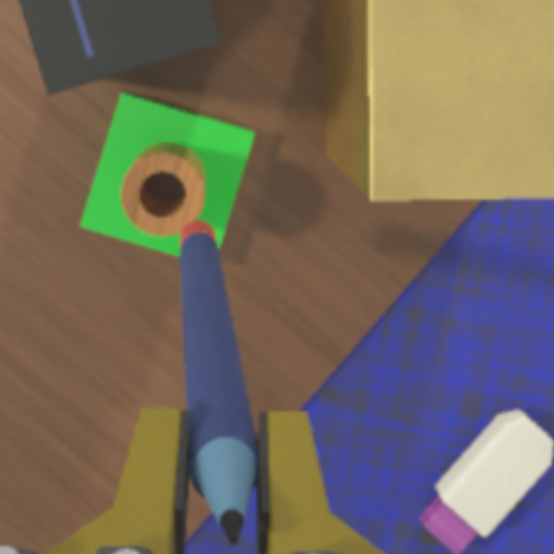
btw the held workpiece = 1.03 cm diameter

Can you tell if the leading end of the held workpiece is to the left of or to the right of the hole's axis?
Right

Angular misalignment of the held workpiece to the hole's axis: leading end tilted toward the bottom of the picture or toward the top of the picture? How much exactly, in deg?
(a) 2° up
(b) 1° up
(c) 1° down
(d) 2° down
a

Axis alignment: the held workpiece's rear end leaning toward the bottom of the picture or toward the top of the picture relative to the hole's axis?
Down

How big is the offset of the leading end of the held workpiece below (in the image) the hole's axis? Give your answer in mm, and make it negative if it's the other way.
+9.0

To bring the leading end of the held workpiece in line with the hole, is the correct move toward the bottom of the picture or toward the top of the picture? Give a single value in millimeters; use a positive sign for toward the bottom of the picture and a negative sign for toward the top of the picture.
-9.0

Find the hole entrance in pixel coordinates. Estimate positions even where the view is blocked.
[162, 194]

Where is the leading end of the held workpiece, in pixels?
[197, 237]

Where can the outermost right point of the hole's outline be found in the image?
[186, 194]

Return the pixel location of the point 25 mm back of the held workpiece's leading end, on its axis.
[200, 261]

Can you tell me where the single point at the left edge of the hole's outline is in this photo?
[139, 194]

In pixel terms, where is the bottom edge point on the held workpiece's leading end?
[197, 251]

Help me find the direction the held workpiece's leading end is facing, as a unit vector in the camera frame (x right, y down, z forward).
[-0.07, -0.05, 1.00]

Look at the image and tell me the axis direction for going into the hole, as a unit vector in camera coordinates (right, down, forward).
[-0.02, -0.01, 1.00]

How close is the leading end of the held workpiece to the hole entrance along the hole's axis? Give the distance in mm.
Hard to tell when looking along the axis: roughly 0 to 29 mm. A side view would help.

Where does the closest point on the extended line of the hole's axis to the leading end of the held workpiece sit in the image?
[159, 205]

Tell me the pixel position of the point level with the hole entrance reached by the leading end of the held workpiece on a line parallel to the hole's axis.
[198, 224]
